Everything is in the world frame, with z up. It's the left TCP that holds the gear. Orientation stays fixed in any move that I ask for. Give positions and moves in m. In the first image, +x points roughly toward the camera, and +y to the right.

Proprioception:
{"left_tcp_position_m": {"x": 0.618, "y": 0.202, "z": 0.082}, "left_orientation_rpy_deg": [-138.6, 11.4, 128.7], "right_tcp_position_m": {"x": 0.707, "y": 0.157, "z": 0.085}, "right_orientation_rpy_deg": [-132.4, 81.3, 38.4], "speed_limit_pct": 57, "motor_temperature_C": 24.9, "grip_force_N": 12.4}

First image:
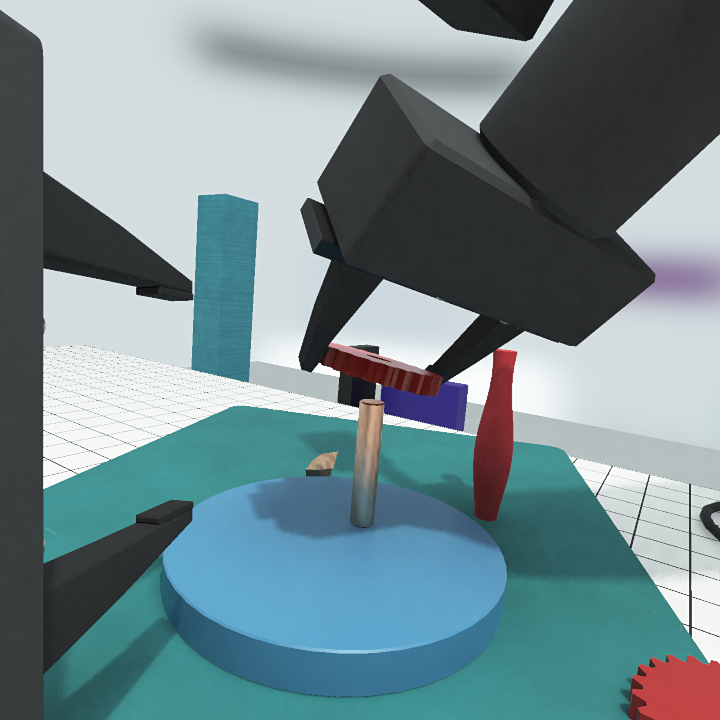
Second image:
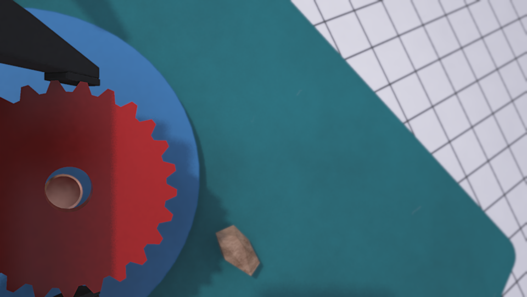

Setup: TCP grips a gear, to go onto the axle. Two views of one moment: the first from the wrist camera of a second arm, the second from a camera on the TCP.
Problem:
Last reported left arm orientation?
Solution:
[-138.6, 11.4, 128.7]
